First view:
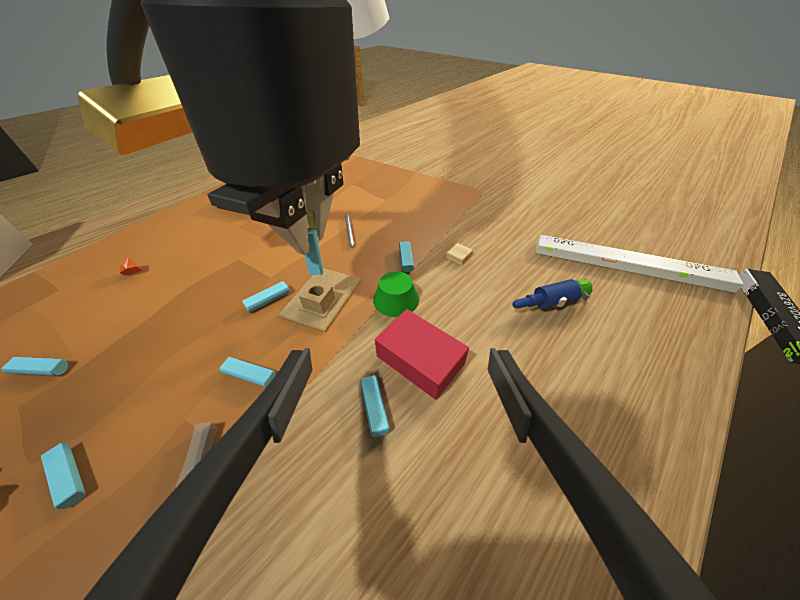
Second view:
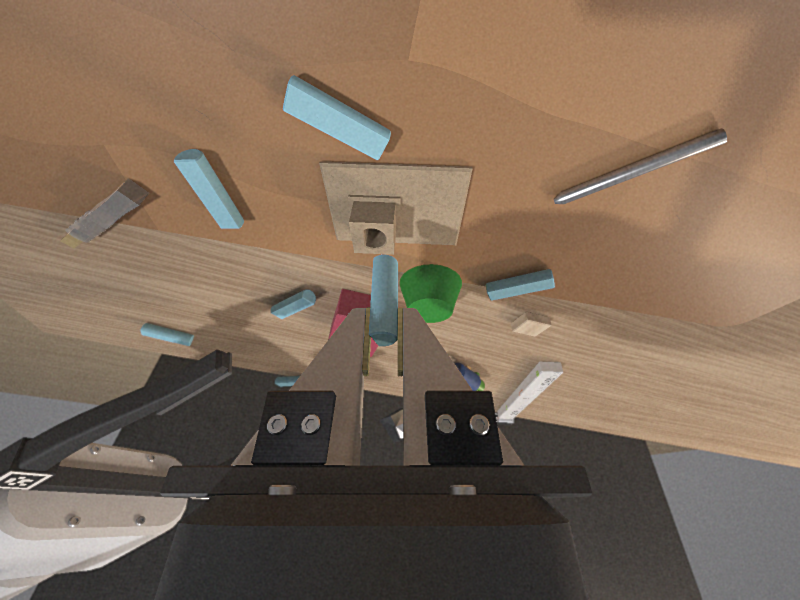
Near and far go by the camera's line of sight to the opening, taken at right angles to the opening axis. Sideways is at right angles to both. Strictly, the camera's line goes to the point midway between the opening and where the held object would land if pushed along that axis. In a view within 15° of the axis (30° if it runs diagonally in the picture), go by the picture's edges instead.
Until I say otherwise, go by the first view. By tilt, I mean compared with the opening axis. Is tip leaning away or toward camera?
toward
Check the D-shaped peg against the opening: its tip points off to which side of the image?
Left
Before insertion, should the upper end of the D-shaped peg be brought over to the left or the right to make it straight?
left
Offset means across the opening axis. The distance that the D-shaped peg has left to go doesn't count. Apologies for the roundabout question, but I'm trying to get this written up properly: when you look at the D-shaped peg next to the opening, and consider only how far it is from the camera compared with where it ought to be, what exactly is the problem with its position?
It's too far from the camera
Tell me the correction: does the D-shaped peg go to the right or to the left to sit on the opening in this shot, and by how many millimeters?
To the left, 3.8 millimeters
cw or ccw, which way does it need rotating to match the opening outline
cw
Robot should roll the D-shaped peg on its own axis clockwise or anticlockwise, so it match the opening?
clockwise
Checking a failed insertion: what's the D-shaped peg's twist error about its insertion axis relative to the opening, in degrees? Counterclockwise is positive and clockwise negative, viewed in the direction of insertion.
17°
